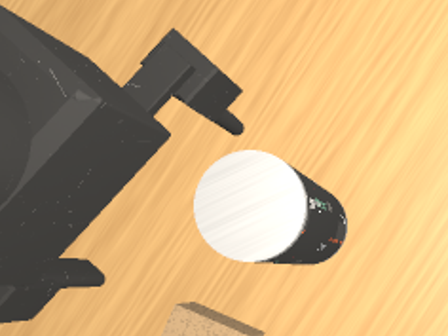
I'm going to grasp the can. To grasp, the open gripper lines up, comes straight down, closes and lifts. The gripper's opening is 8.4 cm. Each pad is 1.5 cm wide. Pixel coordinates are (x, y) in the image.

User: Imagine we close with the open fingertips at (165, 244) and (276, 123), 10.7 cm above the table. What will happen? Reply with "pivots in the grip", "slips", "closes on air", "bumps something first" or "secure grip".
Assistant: slips
